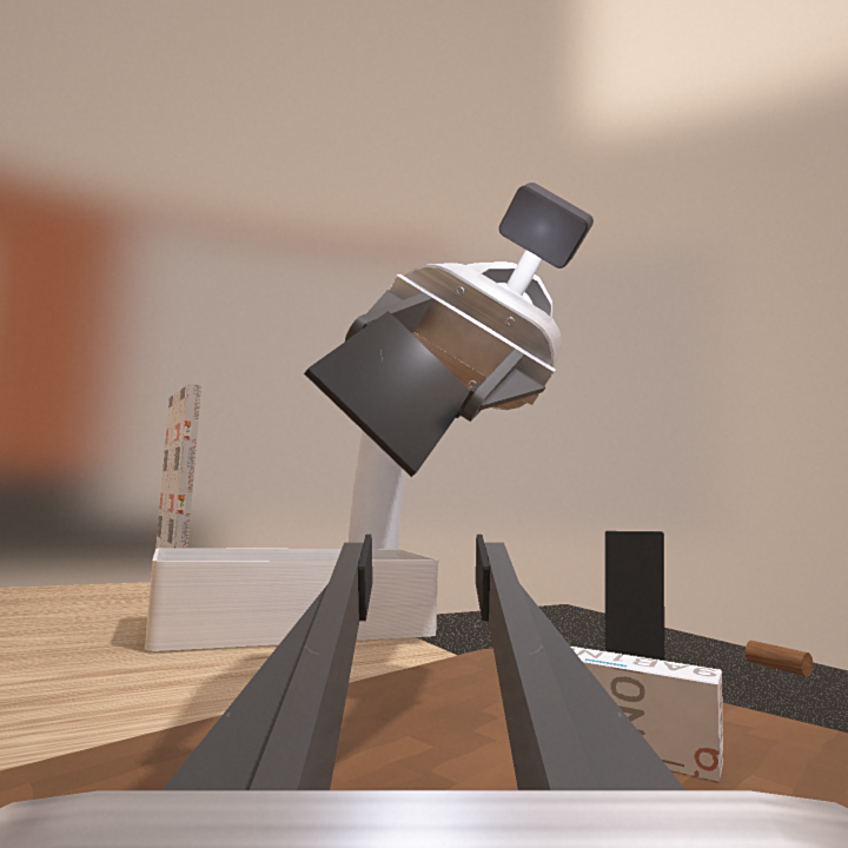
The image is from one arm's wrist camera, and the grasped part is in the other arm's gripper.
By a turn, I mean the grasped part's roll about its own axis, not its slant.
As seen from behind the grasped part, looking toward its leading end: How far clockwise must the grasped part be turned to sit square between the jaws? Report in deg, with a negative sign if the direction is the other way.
+15
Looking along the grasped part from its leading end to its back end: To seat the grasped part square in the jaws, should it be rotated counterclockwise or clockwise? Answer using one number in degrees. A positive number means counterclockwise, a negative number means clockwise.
+15
